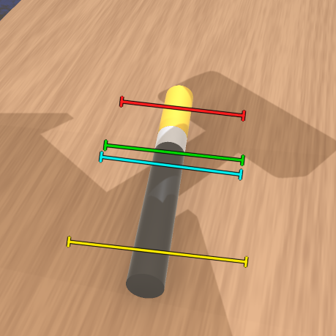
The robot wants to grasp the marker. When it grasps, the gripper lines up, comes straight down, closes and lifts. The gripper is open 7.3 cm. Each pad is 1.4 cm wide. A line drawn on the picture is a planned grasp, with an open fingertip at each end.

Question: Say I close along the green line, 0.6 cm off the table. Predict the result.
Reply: It's held firmly, and lifts cleanly.
